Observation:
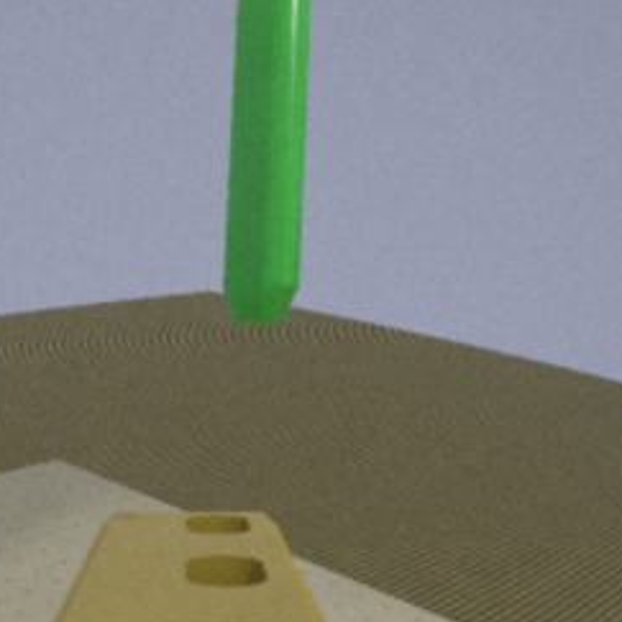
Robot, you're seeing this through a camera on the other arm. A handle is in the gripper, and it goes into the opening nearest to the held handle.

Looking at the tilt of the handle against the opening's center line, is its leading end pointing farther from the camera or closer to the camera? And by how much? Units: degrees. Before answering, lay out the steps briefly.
Leading end at [257, 322]
30 mm back along its center line: [269, 74]
If it were straight, that would be at [257, 72]
The difference has a component of 1.5 px farther from the camera
At about 2.31 px/mm, that's 1.5 / 2.31 = 0.6 mm
Its rear end leans asin(0.6 / 30) = 1° that way, so its leading end points closer to the camera
So: 1° closer

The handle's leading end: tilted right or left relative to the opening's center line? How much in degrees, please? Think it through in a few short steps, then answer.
Leading end at [257, 322]
30 mm back along its center line: [269, 74]
If it were straight, that would be at [257, 72]
The difference has a component of 12.7 px right
At about 8.53 px/mm, that's 12.7 / 8.53 = 1.5 mm
Its rear end leans asin(1.5 / 30) = 3° that way, so its leading end points left
So: 3° left

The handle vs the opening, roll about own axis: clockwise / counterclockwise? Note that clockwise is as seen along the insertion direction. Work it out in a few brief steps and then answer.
Across its leading end, its midline runs from [246, 321] to [268, 323]
Matched to the opening, that would run from [245, 321] to [270, 323]
So it's rolled about 25° counterclockwise
So: counterclockwise
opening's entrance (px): [225, 570]
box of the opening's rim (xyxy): [185, 555, 268, 586]
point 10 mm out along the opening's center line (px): [225, 486]

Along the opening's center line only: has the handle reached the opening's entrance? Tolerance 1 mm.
no
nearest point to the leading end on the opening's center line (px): [226, 322]
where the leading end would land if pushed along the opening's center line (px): [255, 570]
